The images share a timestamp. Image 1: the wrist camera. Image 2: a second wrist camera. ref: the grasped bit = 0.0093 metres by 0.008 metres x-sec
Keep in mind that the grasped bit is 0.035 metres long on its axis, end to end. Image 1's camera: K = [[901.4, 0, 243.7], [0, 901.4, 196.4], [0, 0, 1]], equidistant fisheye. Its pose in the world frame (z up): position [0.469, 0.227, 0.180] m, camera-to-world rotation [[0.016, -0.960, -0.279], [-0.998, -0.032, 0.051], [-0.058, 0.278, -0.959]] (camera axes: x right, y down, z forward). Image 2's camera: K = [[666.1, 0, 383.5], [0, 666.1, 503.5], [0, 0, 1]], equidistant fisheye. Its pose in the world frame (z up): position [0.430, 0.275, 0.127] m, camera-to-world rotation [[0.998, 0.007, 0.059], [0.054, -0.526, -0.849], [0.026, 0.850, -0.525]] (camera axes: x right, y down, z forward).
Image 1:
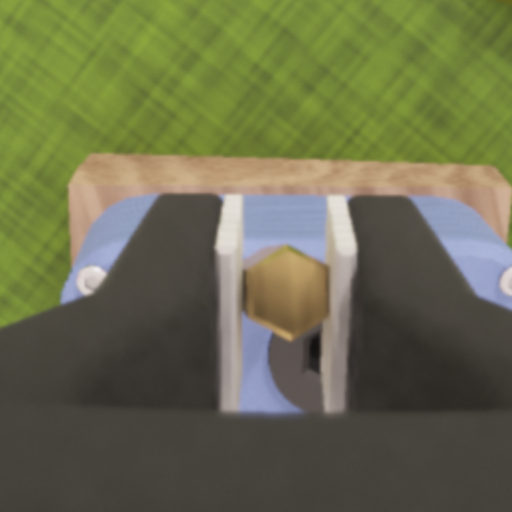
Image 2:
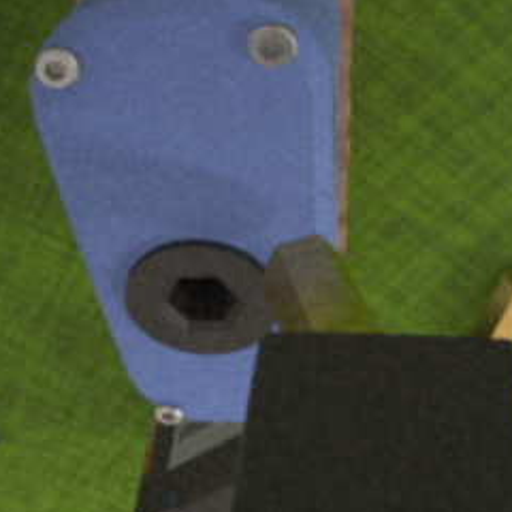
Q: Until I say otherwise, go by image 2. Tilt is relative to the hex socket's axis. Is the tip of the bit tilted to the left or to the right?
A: The tip is tilted to the left.
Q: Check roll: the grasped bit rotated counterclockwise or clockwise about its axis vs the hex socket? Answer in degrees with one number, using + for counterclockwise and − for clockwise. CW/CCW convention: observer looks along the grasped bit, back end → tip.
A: +2.5
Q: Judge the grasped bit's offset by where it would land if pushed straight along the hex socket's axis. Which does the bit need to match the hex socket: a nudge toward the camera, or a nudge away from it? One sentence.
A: It needs a nudge away from the camera.
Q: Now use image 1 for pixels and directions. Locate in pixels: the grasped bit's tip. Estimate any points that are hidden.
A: [264, 282]
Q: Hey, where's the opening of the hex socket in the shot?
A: [338, 356]
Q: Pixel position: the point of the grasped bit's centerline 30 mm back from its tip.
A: [284, 290]
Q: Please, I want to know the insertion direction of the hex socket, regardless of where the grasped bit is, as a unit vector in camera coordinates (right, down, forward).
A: [-0.03, -0.28, 0.96]
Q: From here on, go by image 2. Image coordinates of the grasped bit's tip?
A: [299, 262]
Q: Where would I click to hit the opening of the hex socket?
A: [200, 305]
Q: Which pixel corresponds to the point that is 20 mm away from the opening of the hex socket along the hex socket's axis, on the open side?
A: [176, 438]
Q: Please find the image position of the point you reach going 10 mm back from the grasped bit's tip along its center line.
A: [328, 327]
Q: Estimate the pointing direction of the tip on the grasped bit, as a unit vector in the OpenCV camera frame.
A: [-0.36, -0.85, 0.39]
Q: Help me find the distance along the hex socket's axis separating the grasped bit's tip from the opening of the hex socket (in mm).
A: 4.5 mm
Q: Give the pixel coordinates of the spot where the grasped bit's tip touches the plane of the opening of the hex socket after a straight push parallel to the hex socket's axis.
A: [301, 236]
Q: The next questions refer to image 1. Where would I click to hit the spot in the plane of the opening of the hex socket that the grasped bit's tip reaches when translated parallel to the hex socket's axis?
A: [262, 270]
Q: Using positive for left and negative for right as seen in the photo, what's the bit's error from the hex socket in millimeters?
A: +7.7 mm
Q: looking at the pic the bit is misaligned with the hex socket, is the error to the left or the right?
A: to the left
